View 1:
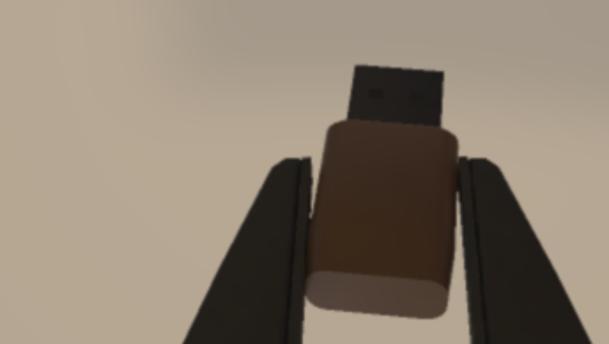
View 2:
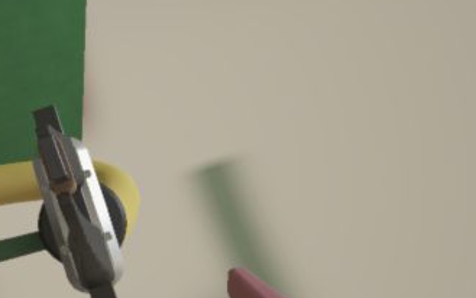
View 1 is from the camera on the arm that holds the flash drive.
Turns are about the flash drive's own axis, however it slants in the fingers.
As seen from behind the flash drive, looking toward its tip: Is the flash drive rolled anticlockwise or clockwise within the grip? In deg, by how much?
Clockwise, 2°

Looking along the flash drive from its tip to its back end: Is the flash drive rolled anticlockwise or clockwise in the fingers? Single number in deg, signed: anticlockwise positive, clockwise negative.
2
